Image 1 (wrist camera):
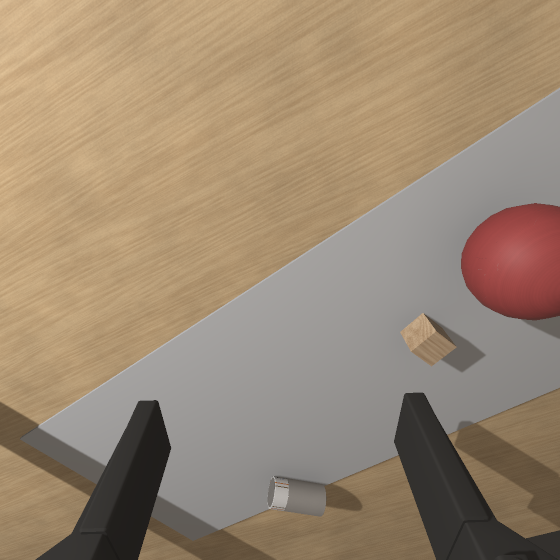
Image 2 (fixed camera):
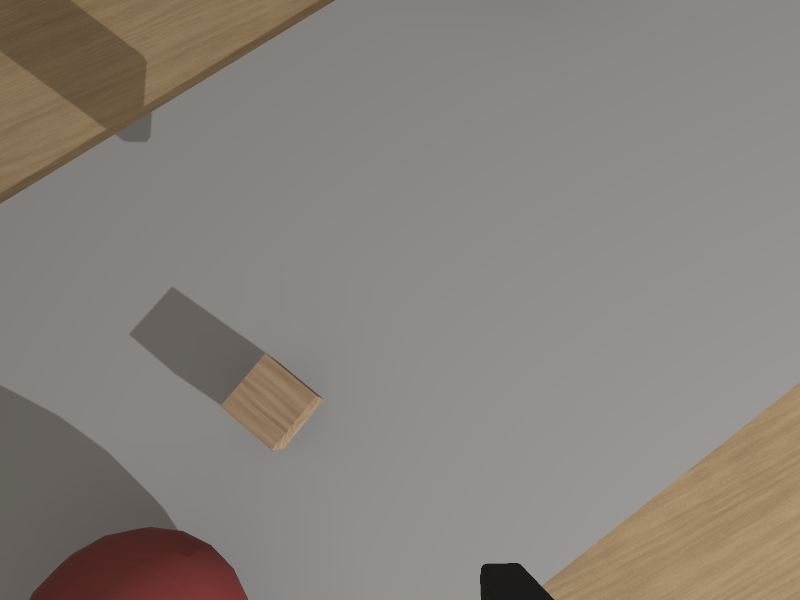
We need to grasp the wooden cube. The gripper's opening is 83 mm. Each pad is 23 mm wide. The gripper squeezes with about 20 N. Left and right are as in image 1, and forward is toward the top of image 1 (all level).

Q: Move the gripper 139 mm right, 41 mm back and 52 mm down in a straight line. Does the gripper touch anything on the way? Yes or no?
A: No
